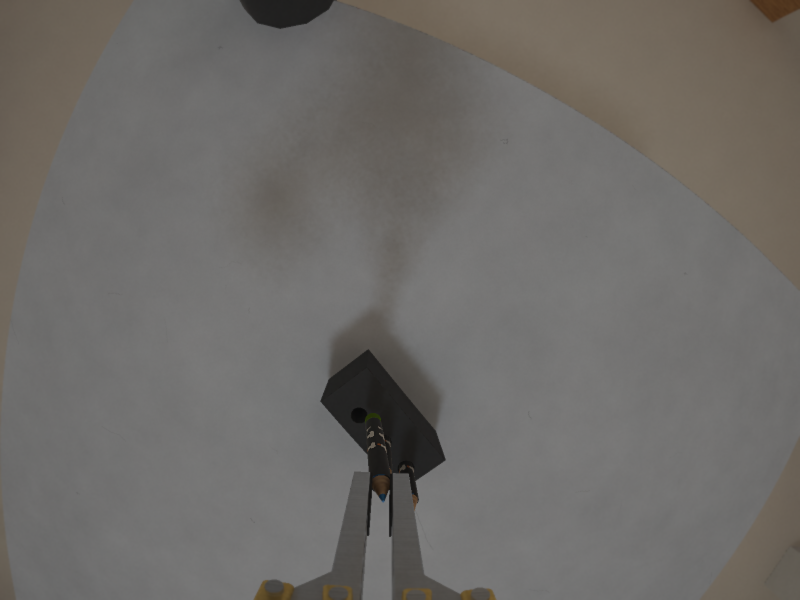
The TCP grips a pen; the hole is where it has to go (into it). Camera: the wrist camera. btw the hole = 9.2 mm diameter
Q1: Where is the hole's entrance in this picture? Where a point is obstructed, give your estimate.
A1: [359, 415]

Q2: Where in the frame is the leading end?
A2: [372, 419]

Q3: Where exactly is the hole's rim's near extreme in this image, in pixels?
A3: [359, 407]

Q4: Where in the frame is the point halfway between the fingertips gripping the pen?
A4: [381, 484]

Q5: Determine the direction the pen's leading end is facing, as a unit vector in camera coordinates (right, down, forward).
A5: [-0.10, -0.05, 0.99]

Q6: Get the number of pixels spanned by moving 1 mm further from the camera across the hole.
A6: 1.7

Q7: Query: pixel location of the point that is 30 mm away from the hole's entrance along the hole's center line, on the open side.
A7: [356, 438]

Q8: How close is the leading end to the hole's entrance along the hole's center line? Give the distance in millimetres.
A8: 7.7 mm

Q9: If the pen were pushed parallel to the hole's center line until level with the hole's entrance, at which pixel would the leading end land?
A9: [373, 414]

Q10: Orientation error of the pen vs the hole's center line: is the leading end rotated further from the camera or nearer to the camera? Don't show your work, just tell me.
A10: further

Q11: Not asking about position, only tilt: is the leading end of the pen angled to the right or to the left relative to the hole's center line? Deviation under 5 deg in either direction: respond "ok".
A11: ok

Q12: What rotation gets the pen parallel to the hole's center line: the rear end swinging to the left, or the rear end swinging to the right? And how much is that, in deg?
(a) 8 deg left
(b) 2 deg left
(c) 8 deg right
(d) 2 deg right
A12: b

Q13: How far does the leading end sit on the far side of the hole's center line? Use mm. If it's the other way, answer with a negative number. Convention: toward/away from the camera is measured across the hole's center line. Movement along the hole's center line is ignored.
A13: -1.2

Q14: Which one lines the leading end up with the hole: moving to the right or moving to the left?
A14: left

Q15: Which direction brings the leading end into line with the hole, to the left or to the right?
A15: left

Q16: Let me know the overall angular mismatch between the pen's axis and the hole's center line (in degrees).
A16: 4
